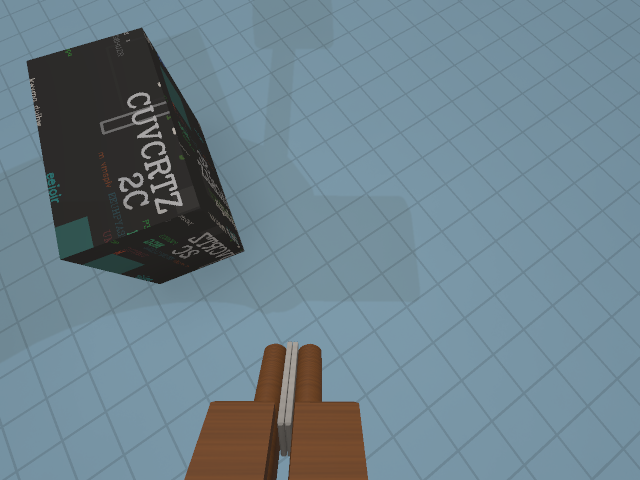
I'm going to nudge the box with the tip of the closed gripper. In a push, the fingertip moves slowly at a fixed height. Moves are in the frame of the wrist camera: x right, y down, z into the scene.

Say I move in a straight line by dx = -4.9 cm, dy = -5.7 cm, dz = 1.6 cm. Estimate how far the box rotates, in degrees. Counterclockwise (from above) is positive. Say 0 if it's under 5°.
0

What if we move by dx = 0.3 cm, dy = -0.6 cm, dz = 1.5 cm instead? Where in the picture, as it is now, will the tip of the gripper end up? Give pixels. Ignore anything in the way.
(302, 330)

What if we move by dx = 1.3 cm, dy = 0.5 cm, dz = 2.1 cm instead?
(325, 350)

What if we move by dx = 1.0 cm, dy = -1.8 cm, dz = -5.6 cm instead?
(319, 381)

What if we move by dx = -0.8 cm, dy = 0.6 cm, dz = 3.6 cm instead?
(285, 341)

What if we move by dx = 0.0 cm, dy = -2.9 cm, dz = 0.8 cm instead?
(295, 281)

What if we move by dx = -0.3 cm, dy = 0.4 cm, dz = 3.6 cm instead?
(293, 338)

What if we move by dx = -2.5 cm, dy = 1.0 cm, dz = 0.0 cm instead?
(230, 382)
